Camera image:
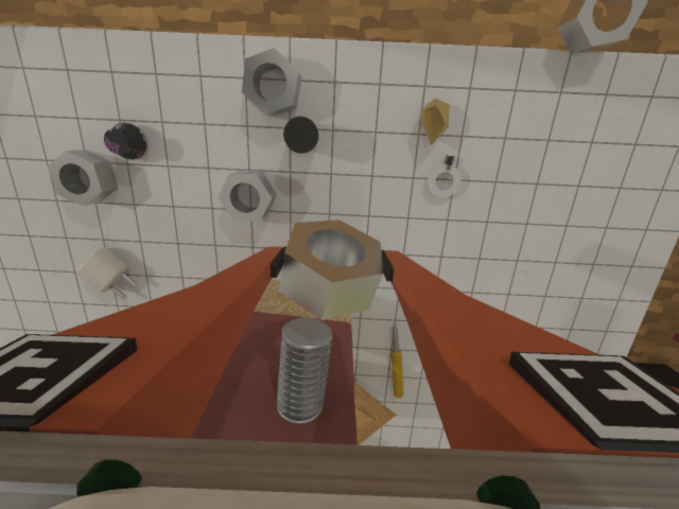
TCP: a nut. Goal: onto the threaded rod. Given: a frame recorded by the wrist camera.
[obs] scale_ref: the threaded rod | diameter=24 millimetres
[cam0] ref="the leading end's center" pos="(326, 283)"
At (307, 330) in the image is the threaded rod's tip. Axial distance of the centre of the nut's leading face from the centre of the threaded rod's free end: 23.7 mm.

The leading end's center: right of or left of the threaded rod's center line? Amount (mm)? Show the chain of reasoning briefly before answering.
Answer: Leading end at (326, 283), threaded rod at (307, 330)
Gap along the axis ≈ 23.7 mm
Pushed straight on, it lands at (320, 328)
Its miss has a component of 13.1 px right
Scale that way ≈ 2.15 px/mm
Offset = 13.1 / 2.15 = 6.1 mm
Answer: right, 6.1 mm
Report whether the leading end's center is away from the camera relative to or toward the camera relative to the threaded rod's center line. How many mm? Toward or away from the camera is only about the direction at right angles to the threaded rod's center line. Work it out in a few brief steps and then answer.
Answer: Leading end at (326, 283), threaded rod at (307, 330)
Gap along the axis ≈ 23.7 mm
Pushed straight on, it lands at (320, 328)
Its miss has a component of 4.1 px away from the camera
Scale that way ≈ 1.26 px/mm
Offset = 4.1 / 1.26 = 3.3 mm
Answer: away, 3.3 mm
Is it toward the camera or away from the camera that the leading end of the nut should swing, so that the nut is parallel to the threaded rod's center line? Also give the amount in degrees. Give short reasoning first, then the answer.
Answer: If it were straight, the nut would be seen about 64° from end-on
It's seen about 49° from end-on
Its tail end leans 64 - 49 = 15° toward the camera, so its leading end points away from the camera
Answer: toward, 15 deg
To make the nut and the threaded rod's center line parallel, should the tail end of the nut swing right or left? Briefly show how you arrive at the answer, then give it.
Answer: Leading end at (326, 283)
20 mm back along its center line: (336, 247)
If it were straight, that would be at (331, 240)
The difference has a component of 4.7 px right
At about 2.4 px/mm, that's 4.7 / 2.4 = 2.0 mm
Its tail end leans asin(2.0 / 20) = 6° that way, so its leading end points left
Answer: left
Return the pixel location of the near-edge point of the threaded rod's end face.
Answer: (305, 345)
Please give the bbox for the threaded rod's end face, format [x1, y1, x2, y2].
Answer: [283, 317, 330, 345]
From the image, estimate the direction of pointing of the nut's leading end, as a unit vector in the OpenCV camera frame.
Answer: [-0.21, 0.79, 0.57]
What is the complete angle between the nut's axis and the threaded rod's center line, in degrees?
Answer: 17 deg
